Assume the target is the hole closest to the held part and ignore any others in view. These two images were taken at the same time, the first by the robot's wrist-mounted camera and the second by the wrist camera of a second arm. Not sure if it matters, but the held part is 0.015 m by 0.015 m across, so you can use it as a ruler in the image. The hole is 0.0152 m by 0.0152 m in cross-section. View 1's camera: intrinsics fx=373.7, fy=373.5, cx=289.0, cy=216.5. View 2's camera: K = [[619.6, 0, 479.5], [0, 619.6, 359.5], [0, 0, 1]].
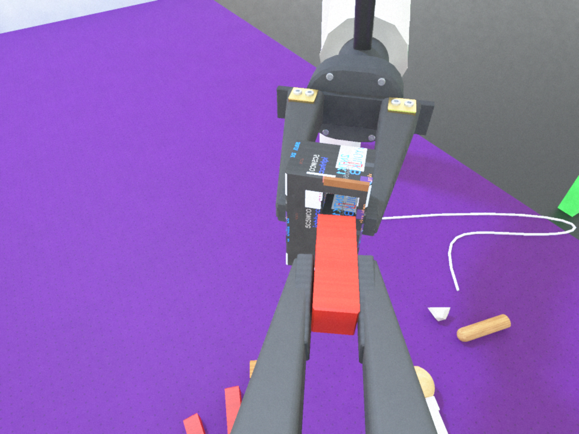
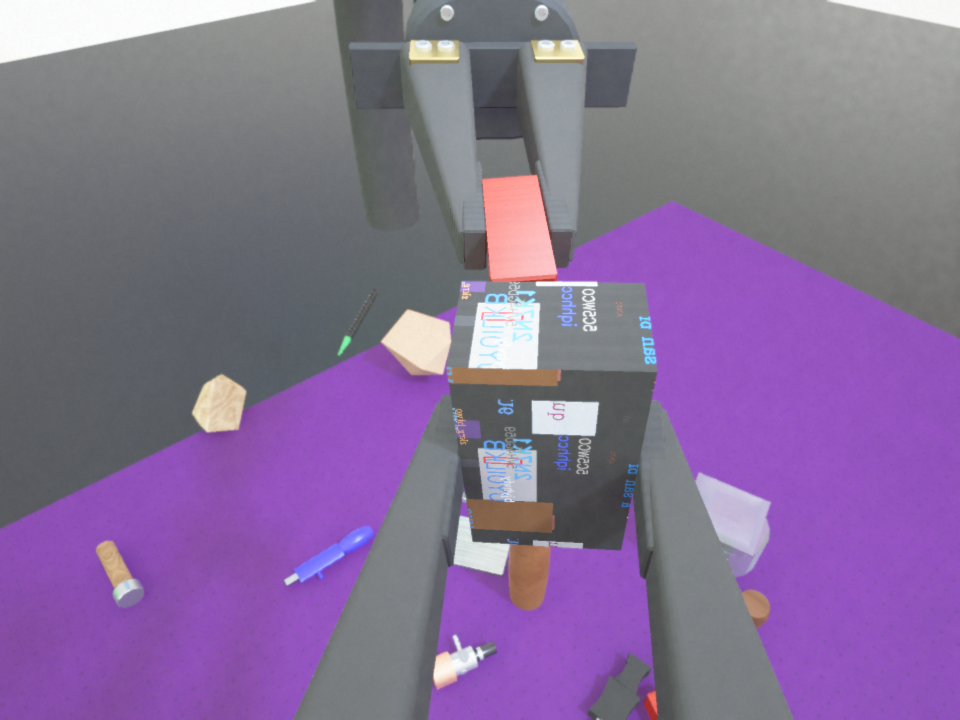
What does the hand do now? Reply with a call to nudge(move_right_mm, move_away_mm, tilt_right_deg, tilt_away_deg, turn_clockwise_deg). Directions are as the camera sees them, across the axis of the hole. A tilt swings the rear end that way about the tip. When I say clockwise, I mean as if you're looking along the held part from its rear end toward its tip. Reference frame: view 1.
nudge(-0.1, -0.1, -8, 1, 0)
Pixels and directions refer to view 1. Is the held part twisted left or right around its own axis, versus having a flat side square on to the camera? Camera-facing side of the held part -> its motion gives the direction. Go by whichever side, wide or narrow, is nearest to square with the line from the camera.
right
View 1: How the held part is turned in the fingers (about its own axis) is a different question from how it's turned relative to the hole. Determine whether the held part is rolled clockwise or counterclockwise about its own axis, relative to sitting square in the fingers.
clockwise
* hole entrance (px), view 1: (338, 208)
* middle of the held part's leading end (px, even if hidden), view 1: (335, 227)
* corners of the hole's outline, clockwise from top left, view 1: (322, 192), (358, 198), (354, 223), (320, 218)
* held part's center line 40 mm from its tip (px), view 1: (334, 310)
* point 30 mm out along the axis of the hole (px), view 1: (327, 260)
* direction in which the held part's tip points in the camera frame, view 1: [0.09, -0.69, 0.72]
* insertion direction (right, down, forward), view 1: [0.23, -0.68, 0.70]
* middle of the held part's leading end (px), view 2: (524, 303)
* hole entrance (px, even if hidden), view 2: (522, 337)
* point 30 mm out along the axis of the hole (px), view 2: (528, 255)
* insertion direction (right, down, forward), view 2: [-0.10, 0.71, -0.69]
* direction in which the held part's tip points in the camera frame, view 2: [0.04, 0.72, -0.69]
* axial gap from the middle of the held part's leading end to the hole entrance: 12 mm
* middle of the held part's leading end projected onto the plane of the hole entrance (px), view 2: (522, 337)
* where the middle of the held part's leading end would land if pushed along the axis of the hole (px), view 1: (338, 208)
